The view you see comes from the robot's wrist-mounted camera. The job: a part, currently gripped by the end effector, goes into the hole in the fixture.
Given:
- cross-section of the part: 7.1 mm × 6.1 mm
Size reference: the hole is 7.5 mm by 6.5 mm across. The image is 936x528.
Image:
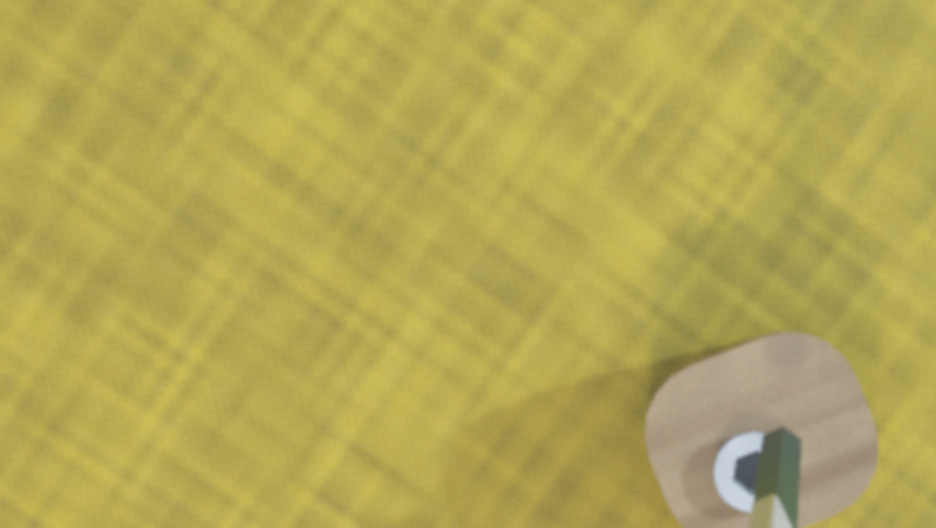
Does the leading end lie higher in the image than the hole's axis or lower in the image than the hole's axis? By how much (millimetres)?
higher, 4.8 mm
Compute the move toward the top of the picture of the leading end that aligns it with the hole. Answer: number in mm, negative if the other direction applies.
-4.8
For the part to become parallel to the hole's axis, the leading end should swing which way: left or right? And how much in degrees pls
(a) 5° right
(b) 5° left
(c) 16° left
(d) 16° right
b
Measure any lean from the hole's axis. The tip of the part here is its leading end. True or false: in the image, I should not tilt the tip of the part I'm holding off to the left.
False
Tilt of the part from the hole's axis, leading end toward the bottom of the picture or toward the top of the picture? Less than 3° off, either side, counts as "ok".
up
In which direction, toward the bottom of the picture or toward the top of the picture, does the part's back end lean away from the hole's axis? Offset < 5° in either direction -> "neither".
down
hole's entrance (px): [754, 472]
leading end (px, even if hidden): [781, 447]
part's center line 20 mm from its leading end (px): [777, 487]
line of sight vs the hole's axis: 7°
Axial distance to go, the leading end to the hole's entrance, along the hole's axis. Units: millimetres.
Can't tell exactly when looking along the axis: probably 0 to 15 mm. A side view would help.
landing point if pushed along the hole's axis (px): [778, 443]
